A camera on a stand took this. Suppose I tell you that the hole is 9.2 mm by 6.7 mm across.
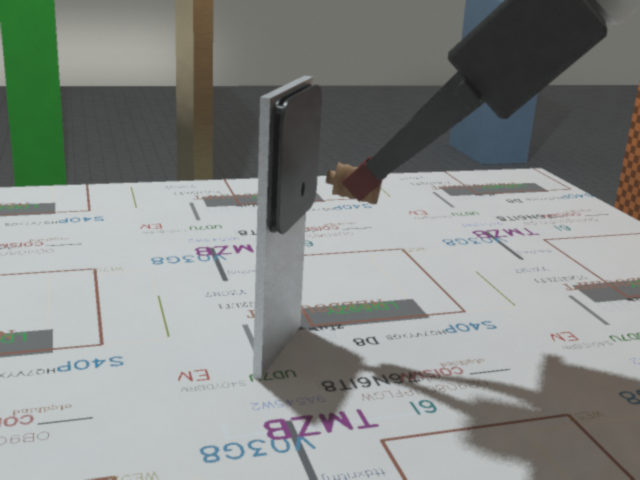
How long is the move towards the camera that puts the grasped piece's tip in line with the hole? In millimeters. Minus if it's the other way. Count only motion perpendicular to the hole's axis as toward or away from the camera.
9.0

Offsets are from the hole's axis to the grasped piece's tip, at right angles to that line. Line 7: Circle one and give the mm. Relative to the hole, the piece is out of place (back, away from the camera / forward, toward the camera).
Back, away from the camera, 9.0 mm

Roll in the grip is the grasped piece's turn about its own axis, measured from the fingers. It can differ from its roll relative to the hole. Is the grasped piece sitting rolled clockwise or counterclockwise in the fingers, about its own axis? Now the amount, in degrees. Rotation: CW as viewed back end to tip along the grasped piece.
Unclear from this view: probably between 27 degrees clockwise and 7 degrees counterclockwise. A closer look or another angle would help.

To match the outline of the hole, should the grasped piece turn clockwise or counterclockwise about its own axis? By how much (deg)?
Can't tell exactly from this view: somewhere between 16 degrees clockwise and 18 degrees counterclockwise. A closer look or another angle would help.

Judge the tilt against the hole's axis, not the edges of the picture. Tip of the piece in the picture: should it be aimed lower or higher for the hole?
lower

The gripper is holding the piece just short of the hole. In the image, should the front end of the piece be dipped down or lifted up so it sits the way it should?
down

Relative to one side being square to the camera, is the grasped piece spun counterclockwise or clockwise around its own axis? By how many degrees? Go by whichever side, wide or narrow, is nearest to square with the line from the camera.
Hard to tell from this view: somewhere between 13 degrees clockwise and 21 degrees counterclockwise. A closer look or another angle would help.

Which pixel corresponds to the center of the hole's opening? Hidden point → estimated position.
(302, 189)

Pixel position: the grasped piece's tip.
(327, 176)

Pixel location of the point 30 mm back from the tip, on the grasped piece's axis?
(376, 188)

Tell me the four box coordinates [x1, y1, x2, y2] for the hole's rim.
[301, 181, 304, 196]

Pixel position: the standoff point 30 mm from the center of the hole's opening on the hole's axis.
(352, 196)

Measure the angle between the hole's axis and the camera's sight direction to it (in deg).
73 degrees

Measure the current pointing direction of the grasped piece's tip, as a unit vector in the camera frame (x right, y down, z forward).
[-0.95, -0.25, 0.21]

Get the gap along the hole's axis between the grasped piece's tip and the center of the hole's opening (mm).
10.9 mm

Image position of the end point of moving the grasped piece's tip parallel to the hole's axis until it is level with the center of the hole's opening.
(309, 174)

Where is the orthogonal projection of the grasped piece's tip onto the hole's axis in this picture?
(320, 191)
